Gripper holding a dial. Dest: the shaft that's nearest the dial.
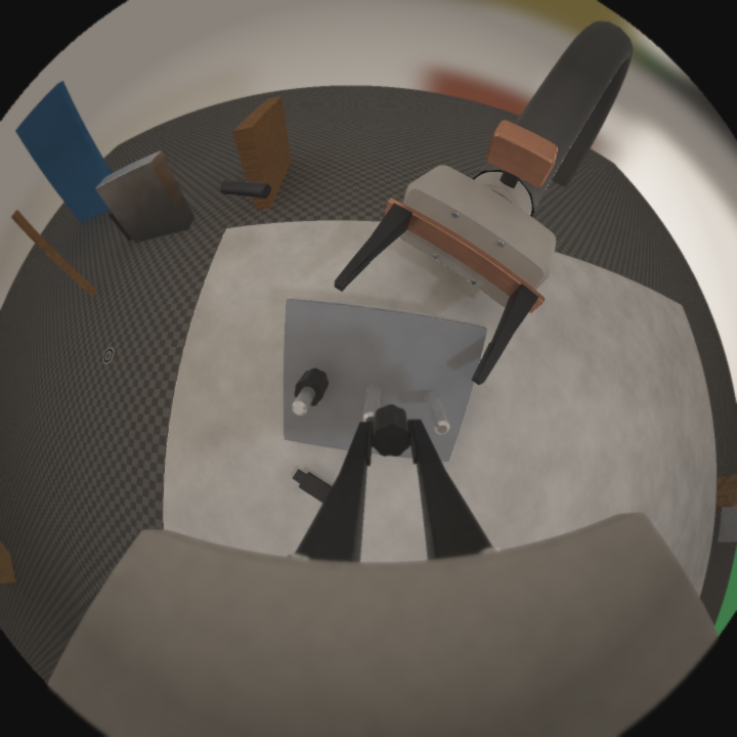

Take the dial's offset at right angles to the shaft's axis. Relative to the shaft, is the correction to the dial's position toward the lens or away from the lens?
Away from the lens

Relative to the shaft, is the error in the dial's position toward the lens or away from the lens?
Toward the lens

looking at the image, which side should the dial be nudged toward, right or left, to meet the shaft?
left
